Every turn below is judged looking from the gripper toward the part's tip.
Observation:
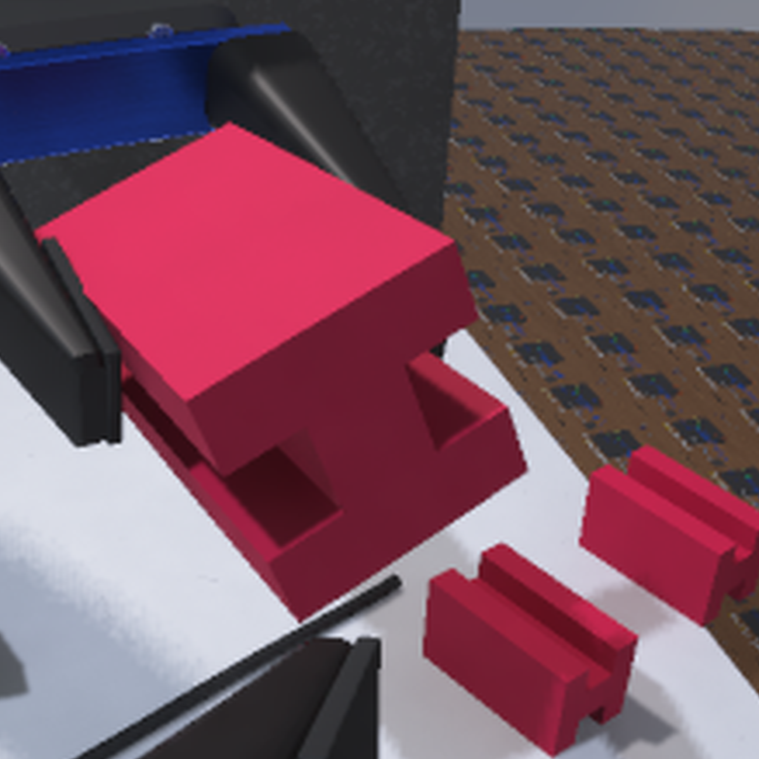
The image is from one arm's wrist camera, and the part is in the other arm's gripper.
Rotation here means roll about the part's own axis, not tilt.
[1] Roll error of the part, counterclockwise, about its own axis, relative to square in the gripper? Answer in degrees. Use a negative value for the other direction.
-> -20
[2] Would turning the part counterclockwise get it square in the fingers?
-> yes
